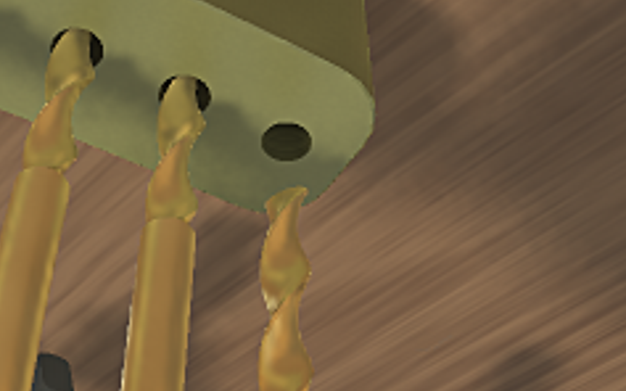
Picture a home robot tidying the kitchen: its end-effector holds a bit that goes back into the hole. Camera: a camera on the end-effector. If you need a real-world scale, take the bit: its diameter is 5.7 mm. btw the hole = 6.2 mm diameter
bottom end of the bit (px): [286, 198]
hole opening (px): [286, 142]
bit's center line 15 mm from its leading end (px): [286, 291]
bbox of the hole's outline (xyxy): [261, 122, 311, 161]
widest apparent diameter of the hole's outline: 51 px
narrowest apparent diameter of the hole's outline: 39 px
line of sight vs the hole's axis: 38°
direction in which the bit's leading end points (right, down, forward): [0.01, -0.83, 0.56]
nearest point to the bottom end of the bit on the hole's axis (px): [286, 197]
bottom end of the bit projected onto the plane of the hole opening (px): [286, 143]

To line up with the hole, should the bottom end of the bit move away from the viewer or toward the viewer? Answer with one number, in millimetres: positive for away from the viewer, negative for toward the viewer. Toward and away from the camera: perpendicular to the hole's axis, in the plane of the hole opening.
0

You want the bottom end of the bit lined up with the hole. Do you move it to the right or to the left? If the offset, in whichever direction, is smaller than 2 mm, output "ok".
ok
